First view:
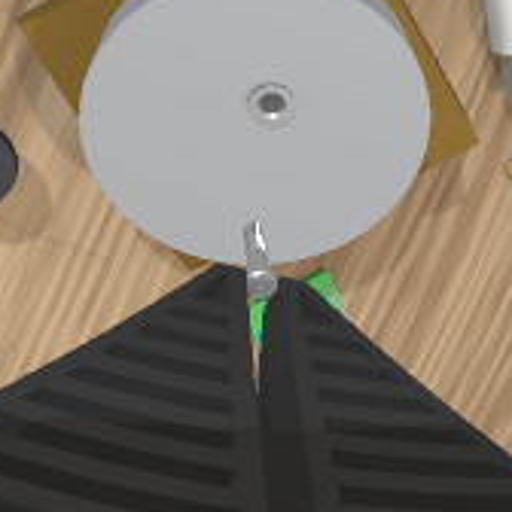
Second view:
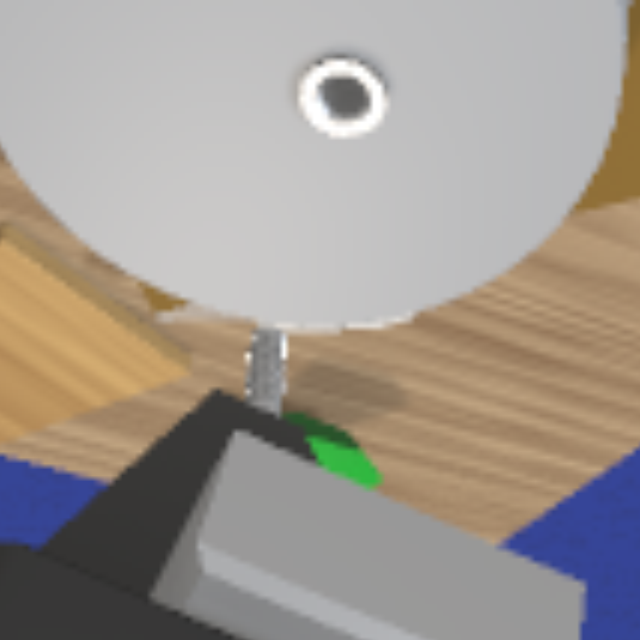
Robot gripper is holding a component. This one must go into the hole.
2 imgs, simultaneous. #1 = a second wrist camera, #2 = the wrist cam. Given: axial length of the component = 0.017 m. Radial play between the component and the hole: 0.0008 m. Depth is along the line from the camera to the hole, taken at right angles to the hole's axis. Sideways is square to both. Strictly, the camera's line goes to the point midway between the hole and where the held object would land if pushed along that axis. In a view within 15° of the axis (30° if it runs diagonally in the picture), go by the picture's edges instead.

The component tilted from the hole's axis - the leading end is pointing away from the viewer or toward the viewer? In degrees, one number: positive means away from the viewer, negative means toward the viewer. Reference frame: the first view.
7
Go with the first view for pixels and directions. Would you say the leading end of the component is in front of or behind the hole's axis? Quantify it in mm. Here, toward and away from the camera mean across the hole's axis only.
In front, 1.1 mm
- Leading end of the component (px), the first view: [253, 229]
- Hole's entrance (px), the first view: [271, 105]
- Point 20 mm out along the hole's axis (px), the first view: [274, 158]
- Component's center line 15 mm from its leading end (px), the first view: [259, 280]
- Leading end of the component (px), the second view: [269, 339]
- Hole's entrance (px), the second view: [342, 98]
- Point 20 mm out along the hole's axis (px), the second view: [304, 211]
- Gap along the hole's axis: 42.5 mm
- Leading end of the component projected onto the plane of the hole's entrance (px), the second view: [356, 71]
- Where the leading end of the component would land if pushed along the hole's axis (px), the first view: [253, 101]
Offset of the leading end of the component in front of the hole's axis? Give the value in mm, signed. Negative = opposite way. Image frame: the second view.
3.6
